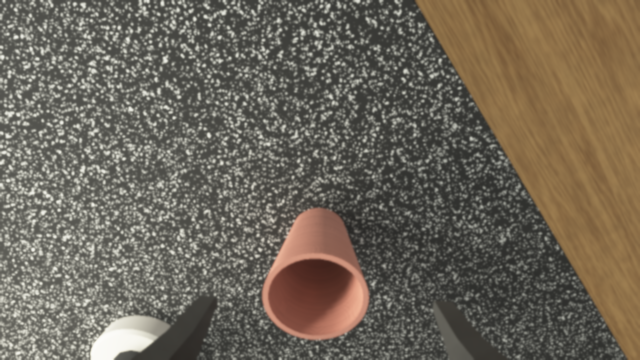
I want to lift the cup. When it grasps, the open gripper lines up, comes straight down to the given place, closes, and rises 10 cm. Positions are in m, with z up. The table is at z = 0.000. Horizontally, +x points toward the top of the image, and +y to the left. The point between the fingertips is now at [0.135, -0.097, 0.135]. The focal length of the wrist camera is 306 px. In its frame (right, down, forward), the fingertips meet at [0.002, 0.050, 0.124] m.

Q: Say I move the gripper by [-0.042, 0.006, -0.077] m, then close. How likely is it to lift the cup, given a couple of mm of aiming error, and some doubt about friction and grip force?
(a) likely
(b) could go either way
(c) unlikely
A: a

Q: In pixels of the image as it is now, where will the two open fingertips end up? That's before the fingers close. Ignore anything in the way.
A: [252, 270] and [379, 272]

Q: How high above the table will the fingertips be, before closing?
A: 0.058 m
